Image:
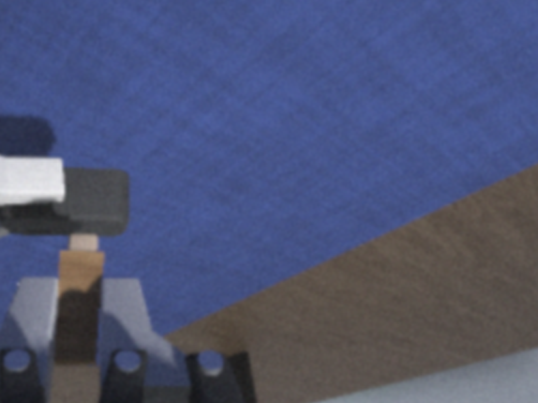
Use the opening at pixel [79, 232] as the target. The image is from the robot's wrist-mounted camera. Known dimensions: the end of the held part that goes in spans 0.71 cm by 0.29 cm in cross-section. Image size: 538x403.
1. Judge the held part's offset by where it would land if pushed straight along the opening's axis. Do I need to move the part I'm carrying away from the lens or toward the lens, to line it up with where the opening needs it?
I need to move it away from the lens.

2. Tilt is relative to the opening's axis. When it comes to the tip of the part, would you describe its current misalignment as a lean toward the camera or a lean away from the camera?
Away

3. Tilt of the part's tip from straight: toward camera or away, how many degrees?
Away, 20.2°

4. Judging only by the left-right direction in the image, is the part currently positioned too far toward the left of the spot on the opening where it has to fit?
No

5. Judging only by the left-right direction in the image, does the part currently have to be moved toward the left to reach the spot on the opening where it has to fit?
Yes

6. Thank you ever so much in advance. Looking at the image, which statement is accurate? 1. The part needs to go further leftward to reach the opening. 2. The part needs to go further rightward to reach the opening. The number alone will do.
1

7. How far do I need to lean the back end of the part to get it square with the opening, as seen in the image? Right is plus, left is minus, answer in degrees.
2.2°

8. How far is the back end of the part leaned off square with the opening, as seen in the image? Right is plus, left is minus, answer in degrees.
-2.2°

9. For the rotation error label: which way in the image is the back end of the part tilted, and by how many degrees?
Left, 2.2°
